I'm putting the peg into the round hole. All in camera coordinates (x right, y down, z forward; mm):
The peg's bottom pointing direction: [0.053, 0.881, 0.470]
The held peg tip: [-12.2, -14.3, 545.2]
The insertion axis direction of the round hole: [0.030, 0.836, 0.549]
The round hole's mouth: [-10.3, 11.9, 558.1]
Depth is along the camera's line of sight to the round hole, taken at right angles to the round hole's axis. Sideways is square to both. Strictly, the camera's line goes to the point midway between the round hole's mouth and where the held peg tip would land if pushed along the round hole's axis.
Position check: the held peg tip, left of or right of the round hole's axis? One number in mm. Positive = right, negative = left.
-1
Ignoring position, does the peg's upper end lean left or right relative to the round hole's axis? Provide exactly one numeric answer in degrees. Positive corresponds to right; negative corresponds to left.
-1.1
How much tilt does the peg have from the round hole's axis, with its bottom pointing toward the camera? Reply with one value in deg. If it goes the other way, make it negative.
5.3
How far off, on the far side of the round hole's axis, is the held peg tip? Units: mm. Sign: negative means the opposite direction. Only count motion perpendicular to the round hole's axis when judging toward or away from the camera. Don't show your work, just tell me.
4
